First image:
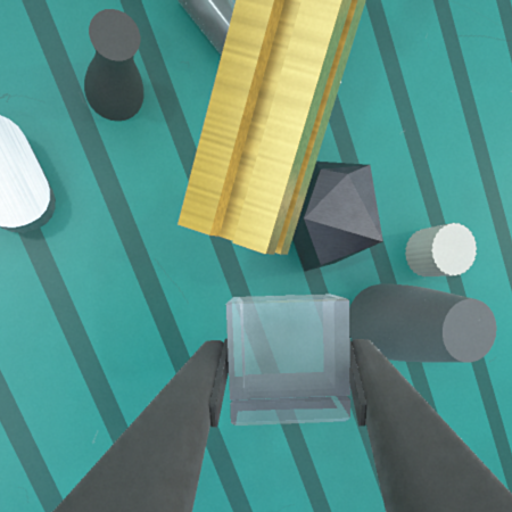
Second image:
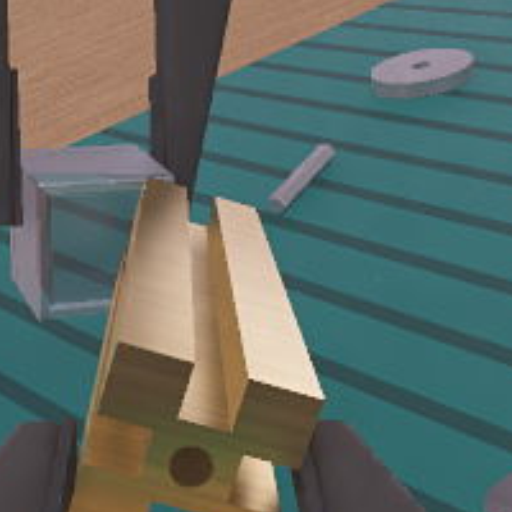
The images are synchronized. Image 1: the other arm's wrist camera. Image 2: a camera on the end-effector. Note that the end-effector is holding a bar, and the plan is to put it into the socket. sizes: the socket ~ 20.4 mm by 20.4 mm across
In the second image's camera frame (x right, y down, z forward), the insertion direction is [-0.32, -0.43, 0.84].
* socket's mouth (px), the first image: (284, 297)
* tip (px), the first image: (236, 240)
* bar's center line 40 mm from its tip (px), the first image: (289, 53)
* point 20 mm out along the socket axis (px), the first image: (282, 211)
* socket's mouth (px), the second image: (106, 249)
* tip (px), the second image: (184, 246)
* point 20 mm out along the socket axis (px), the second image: (137, 285)
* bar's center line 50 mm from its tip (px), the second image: (186, 317)
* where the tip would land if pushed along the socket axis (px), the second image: (162, 225)
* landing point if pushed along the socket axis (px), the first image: (238, 299)
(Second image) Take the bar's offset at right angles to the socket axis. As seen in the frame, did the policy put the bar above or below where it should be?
Above
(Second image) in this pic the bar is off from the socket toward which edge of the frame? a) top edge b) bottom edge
a
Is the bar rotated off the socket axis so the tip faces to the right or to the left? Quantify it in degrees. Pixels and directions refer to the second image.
right, 18°
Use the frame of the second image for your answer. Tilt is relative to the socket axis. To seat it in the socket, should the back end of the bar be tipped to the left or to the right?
right
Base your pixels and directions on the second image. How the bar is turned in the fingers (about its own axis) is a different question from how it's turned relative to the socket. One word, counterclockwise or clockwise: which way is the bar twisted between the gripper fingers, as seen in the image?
clockwise
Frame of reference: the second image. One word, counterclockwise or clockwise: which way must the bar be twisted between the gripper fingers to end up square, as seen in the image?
counterclockwise
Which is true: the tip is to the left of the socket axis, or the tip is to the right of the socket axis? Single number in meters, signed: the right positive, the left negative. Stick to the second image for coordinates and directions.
0.011
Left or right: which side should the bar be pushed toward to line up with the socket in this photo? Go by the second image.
left
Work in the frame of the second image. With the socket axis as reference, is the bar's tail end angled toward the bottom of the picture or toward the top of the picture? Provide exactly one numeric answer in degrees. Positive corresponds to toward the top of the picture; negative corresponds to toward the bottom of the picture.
7
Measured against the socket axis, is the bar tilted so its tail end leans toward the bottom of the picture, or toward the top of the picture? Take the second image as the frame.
up
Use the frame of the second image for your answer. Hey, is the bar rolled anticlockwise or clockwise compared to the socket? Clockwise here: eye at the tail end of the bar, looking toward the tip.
clockwise
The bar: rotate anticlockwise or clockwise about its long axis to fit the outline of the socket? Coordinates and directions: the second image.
anticlockwise
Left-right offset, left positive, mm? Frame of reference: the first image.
11 mm
